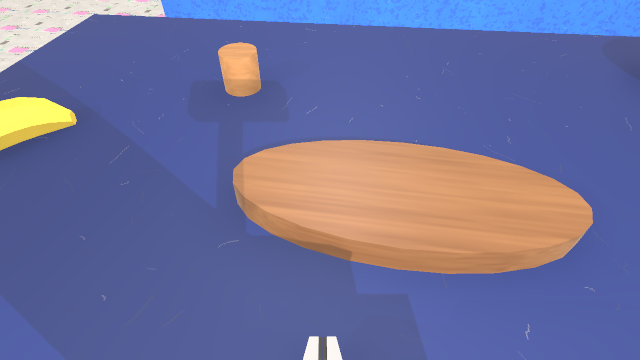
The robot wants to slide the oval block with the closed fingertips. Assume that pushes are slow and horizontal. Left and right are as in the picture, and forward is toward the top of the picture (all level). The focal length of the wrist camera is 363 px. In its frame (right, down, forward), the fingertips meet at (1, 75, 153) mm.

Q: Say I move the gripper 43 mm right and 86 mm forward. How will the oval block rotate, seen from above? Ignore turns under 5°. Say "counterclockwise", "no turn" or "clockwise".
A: no turn

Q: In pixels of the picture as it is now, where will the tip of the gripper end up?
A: (395, 207)

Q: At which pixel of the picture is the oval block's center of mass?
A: (399, 198)
